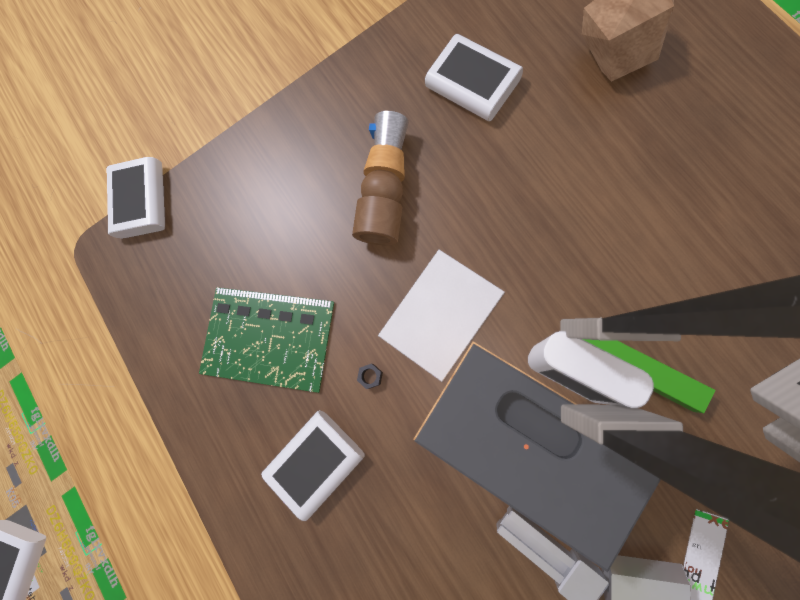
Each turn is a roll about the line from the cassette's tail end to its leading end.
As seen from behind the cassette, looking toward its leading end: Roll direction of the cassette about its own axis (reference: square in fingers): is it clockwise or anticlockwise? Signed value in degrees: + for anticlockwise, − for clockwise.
-27.8
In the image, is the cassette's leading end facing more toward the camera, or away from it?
away
